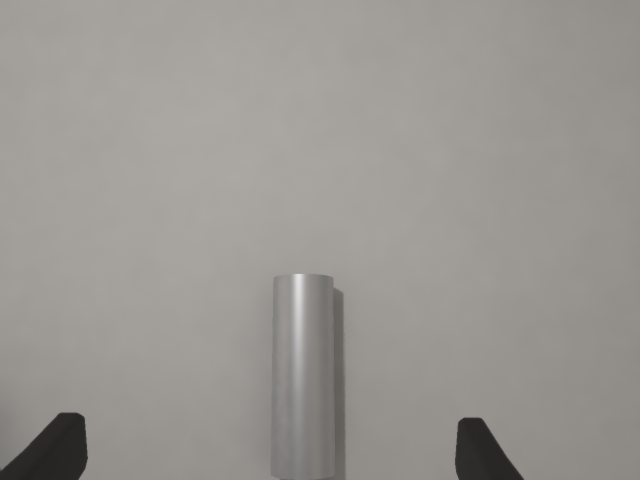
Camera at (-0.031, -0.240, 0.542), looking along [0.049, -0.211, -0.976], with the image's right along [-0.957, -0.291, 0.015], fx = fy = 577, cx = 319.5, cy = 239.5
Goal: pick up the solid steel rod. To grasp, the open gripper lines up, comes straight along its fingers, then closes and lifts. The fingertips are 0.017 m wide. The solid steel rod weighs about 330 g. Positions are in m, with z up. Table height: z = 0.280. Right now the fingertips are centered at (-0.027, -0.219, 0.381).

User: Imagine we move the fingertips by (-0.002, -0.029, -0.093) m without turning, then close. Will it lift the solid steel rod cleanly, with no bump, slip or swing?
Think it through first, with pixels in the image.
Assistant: Open fingertips: (198, 347) and (424, 350)
Their height above the table: 0.008 m
Way in: clear.
The fingers overlap it by 0.024 m from their tips.
Width at the pads: 0.026 m
Once gripped, the pads press on it head-on.
Weight: about 330 g
Center of mass: (303, 372)
The pads can hold that.
Answer: Yes
